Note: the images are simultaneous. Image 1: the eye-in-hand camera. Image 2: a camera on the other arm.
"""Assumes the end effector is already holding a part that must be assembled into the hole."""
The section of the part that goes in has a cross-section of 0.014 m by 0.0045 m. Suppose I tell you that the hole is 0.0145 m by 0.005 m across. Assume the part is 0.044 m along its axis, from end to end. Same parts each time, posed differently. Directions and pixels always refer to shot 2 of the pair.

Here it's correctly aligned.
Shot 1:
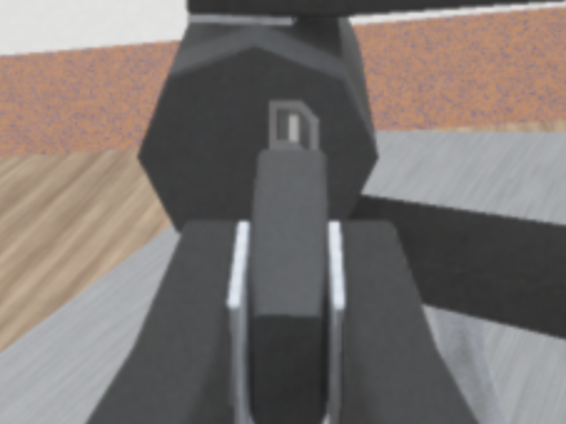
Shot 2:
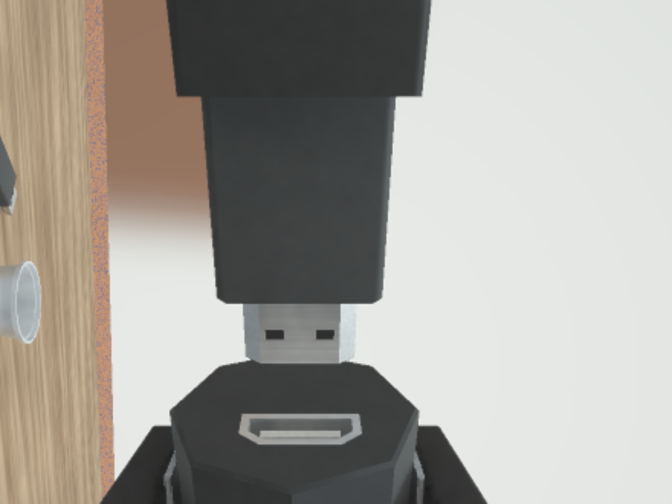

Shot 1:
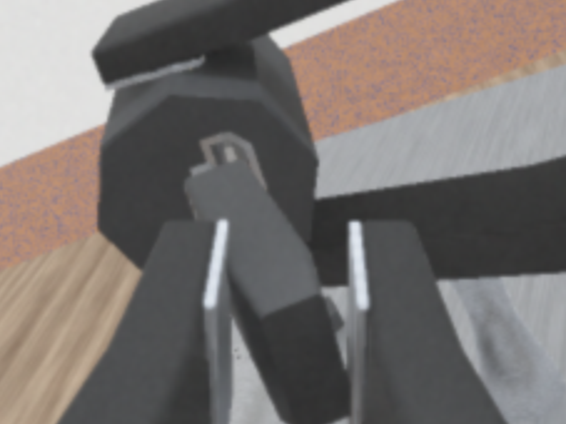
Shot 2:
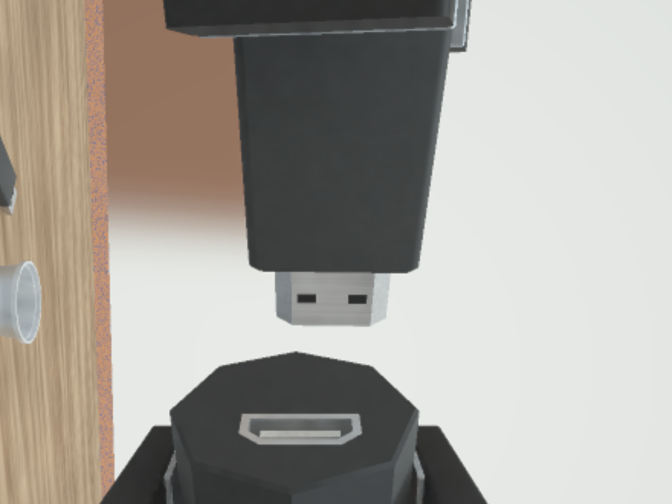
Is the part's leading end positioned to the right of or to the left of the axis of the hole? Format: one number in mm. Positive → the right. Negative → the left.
3.9
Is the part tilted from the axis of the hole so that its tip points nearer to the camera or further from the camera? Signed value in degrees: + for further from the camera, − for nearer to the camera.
11.4
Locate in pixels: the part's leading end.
(330,316)
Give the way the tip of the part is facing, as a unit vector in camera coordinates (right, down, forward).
[0.00, 0.76, 0.65]

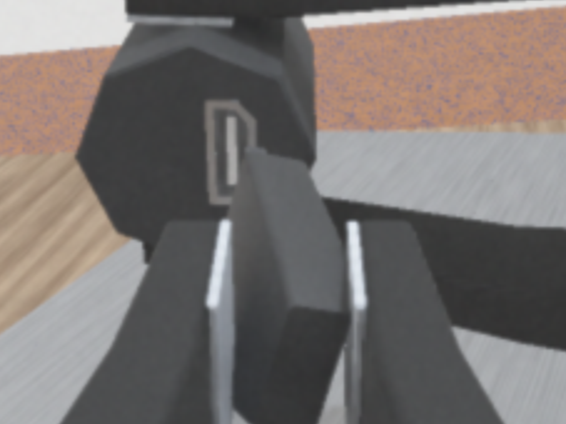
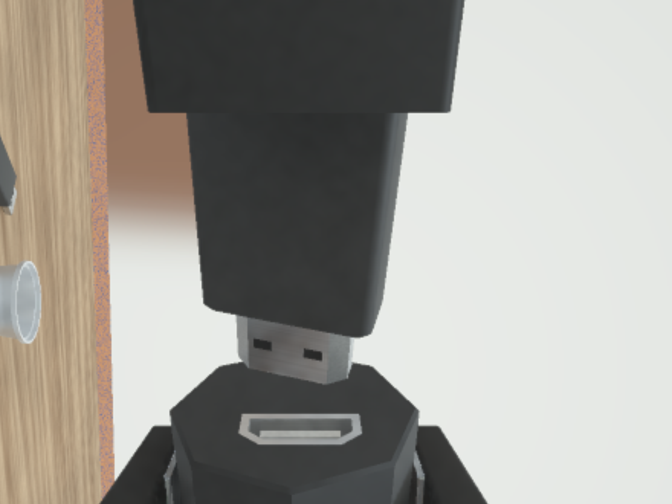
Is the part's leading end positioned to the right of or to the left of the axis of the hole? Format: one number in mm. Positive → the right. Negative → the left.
-1.0
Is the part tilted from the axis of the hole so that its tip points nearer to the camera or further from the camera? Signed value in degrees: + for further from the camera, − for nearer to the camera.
9.9
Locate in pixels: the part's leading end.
(292,366)
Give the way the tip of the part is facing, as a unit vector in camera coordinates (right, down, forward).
[-0.03, 0.78, 0.63]

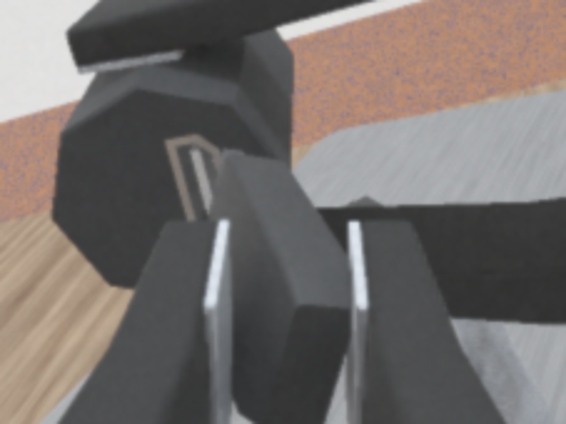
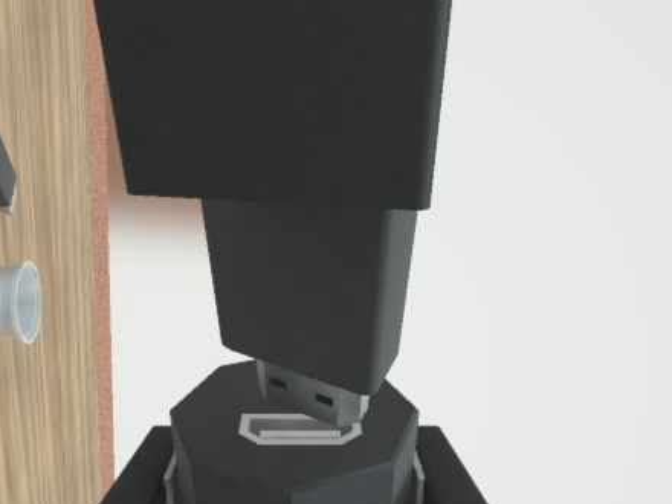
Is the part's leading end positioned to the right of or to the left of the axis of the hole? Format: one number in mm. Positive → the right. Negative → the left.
1.2
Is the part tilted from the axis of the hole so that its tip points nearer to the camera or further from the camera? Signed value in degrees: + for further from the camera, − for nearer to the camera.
15.1
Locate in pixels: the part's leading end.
(309,403)
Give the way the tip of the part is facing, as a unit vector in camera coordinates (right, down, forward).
[0.01, 0.72, 0.70]

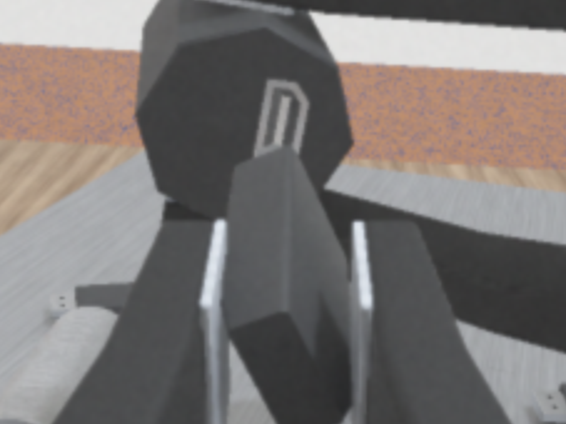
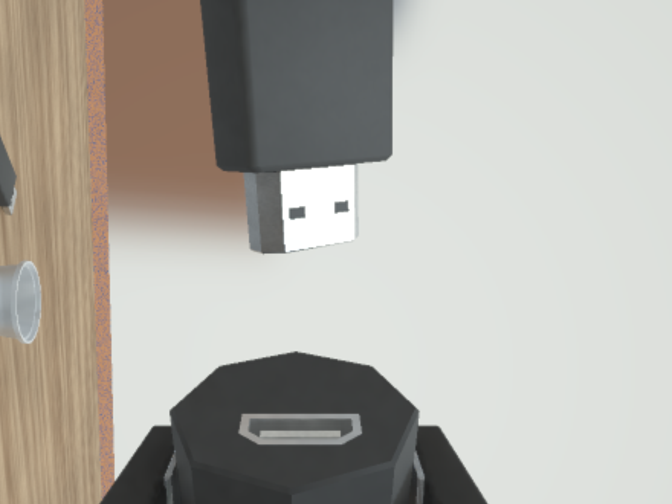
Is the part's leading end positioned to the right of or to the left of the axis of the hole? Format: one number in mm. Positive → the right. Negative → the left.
1.3
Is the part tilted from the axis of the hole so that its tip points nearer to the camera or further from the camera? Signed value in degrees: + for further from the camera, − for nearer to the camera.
-7.1
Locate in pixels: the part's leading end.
(310,245)
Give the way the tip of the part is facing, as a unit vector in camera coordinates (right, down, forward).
[0.05, 0.93, 0.37]
